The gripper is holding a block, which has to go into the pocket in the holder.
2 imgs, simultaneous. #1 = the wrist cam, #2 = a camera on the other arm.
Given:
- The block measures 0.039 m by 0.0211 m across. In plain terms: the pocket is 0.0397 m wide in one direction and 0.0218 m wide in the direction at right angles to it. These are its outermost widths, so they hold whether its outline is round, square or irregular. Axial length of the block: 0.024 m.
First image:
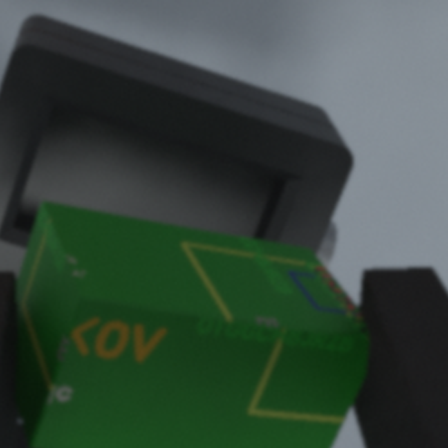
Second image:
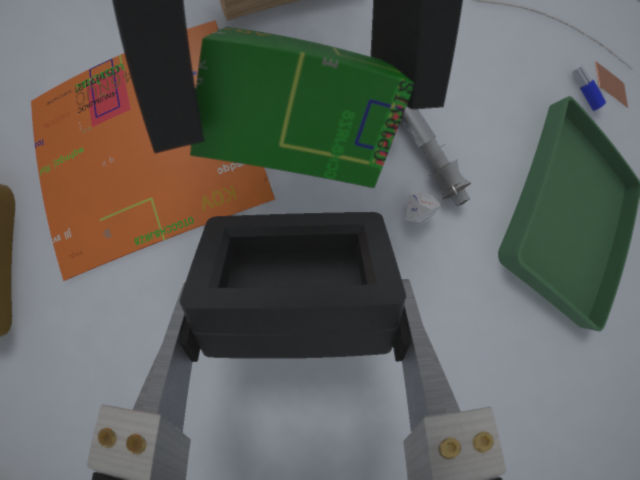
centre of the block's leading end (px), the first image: [157, 293]
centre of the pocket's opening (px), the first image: [149, 209]
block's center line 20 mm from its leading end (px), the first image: [201, 376]
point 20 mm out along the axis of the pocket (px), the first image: [154, 260]
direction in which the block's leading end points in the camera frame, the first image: [-0.25, -0.30, 0.92]
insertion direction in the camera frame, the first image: [-0.02, -0.21, 0.98]
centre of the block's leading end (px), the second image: [285, 149]
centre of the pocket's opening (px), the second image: [292, 253]
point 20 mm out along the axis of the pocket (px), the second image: [287, 191]
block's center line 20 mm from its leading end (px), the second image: [305, 65]
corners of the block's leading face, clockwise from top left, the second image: [211, 120], [358, 147], [374, 189], [189, 156]
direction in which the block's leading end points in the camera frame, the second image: [-0.25, 0.75, 0.61]
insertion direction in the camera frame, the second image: [0.00, 0.78, 0.63]
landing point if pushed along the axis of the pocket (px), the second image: [292, 253]
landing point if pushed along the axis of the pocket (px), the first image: [149, 209]
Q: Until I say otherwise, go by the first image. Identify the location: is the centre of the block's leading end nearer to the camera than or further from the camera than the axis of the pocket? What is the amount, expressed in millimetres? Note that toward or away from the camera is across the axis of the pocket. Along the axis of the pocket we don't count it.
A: 0.0 mm
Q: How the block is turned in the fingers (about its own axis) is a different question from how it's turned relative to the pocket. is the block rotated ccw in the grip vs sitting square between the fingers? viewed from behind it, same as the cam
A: no
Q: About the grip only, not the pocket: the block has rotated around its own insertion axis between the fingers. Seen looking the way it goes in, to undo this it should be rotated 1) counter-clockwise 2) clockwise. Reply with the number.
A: 1
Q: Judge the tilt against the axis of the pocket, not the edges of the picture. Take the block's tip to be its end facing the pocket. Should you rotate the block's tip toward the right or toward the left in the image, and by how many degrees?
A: Toward the right, 12.8°
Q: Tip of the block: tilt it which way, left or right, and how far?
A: 12.8° to the right
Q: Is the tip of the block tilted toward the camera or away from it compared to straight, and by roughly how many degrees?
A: Toward the camera, 6.9°
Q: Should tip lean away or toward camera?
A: away
